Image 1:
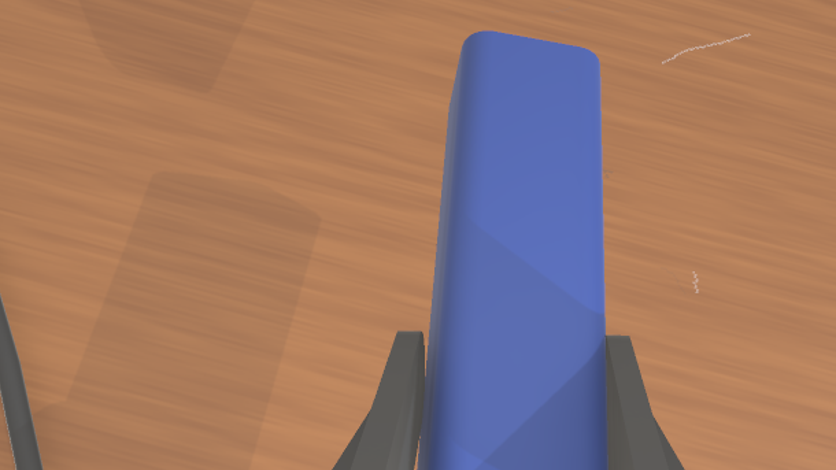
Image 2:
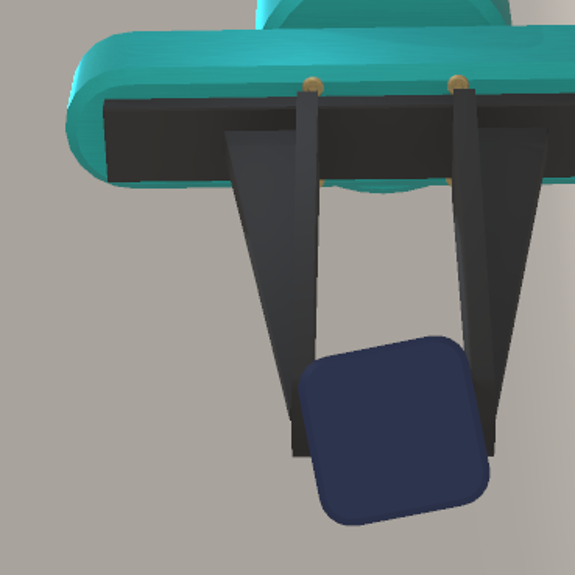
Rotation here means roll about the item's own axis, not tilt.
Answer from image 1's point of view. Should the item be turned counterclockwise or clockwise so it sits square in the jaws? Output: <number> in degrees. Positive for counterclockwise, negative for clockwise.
10.9
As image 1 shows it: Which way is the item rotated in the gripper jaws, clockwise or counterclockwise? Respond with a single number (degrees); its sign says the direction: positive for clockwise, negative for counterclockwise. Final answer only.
10.9
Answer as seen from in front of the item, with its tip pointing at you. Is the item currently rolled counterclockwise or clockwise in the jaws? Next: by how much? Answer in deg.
10.9° counterclockwise
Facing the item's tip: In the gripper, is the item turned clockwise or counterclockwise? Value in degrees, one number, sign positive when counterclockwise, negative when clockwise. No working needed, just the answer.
10.9
